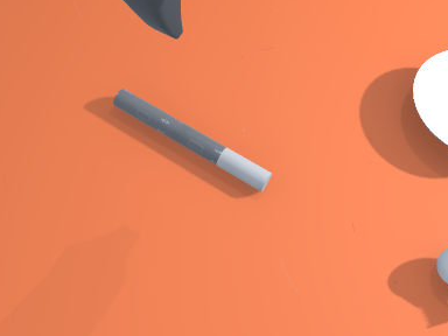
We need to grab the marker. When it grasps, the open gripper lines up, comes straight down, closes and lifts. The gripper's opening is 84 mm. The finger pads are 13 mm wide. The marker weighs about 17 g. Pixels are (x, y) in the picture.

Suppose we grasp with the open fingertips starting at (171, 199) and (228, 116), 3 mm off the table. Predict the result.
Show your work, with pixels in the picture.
Way in: clear.
The fingers overlap it by 13 mm from their tips.
Width at the pads: 16 mm
Once gripped, the pads press on it head-on.
Weight: about 17 g
Center of mass: (190, 138), 15 mm horizontally from the middle of where it's gripped
The pads can hold that.
Answer: It's held firmly, and lifts cleanly.
